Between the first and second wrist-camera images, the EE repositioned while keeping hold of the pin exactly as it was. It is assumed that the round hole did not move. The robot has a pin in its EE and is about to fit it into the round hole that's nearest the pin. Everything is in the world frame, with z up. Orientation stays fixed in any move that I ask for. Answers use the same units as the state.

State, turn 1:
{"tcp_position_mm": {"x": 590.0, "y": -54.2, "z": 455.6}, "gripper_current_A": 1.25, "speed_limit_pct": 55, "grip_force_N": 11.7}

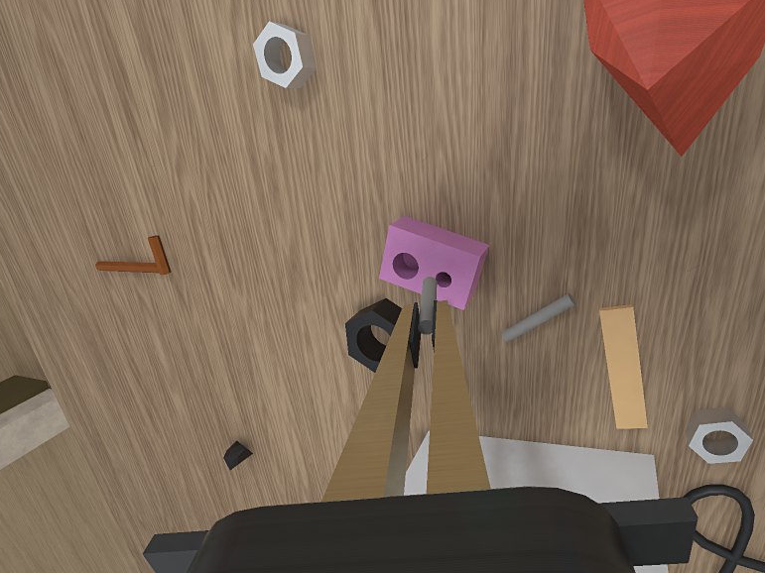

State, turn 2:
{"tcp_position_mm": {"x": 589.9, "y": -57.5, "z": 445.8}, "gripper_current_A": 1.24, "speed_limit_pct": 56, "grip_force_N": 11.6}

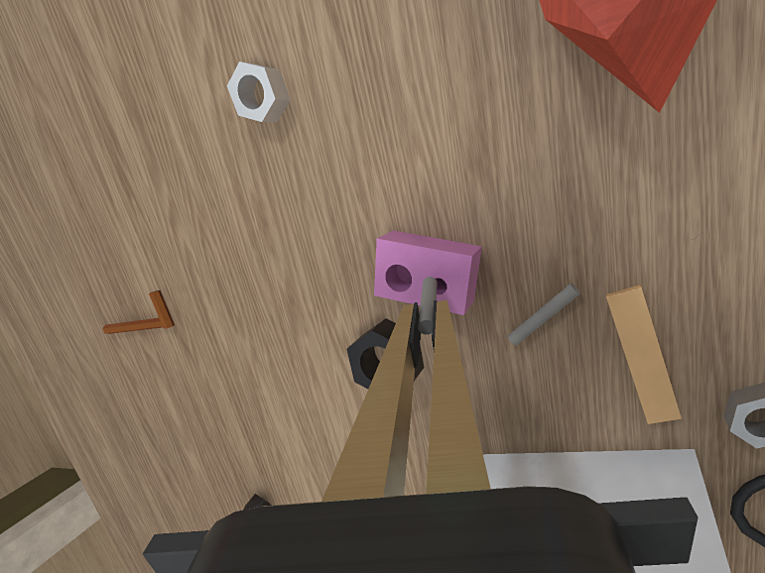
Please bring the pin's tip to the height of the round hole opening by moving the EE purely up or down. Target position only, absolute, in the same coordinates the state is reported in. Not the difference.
{"x": 589.9, "y": -57.5, "z": 439.4}
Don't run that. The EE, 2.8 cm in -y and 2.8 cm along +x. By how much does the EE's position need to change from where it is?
{"x": 28.0, "y": -28.0, "z": 0.0}
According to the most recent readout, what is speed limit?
56%
